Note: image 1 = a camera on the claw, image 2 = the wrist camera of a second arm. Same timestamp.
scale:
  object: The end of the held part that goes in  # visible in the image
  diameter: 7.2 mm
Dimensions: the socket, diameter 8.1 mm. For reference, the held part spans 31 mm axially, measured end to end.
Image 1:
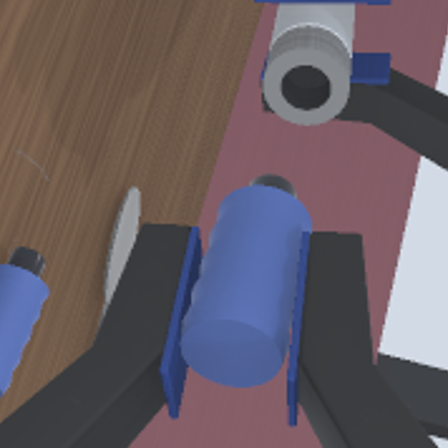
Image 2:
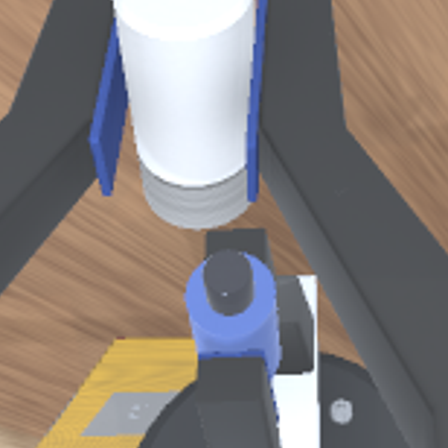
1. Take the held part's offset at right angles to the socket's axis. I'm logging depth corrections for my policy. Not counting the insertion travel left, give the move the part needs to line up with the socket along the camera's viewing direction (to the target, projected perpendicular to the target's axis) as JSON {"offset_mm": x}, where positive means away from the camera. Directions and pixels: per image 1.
{"offset_mm": -2.5}
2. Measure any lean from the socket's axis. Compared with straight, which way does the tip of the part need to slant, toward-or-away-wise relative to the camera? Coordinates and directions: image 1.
Away from the camera
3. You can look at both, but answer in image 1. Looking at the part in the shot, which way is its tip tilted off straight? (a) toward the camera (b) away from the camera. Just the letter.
a
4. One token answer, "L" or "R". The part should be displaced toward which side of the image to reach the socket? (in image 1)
R
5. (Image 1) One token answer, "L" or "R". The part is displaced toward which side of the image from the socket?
L
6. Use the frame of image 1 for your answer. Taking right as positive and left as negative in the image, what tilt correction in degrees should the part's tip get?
-3.3°
